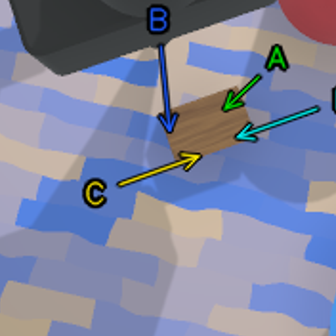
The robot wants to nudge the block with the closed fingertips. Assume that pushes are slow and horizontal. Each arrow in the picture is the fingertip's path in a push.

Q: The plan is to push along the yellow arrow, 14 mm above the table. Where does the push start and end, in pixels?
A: From (119, 184) to (198, 156)

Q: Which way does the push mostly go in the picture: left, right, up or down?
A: right

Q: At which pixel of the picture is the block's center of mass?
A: (206, 126)

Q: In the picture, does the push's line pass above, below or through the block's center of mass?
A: Below it

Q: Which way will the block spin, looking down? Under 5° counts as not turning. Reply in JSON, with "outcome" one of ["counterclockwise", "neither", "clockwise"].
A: {"outcome": "counterclockwise"}
